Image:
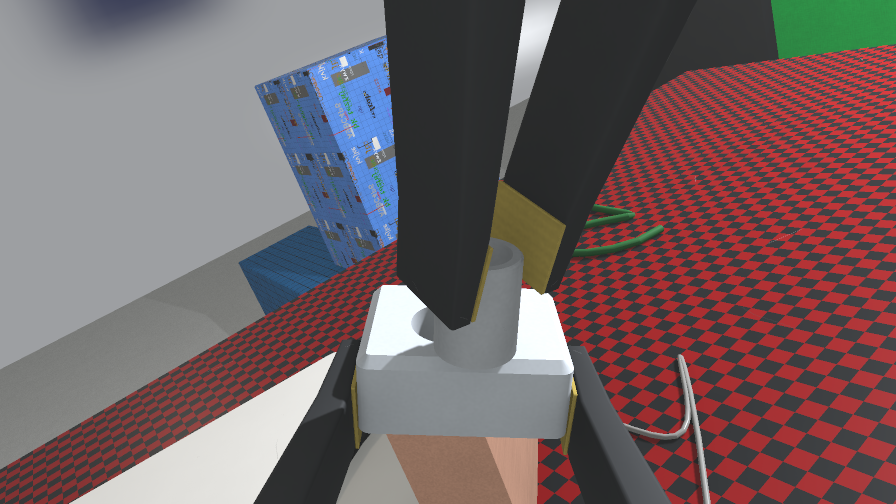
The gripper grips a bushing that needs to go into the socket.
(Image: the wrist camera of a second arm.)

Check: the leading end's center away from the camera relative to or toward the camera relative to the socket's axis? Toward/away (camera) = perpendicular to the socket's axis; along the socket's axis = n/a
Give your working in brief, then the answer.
Leading end at (474, 345), socket at (450, 322)
Gap along the axis ≈ 1.9 mm
Pushed straight in, it lands at (474, 354)
Its miss has a component of 30.5 px toward the camera
Scale that way ≈ 2.77 px/mm
Offset = 30.5 / 2.77 = 11.0 mm
So: Toward
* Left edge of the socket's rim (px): (411, 321)
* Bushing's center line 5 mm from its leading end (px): (476, 322)
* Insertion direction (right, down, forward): [-0.02, 0.91, 0.41]
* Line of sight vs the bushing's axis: 57°
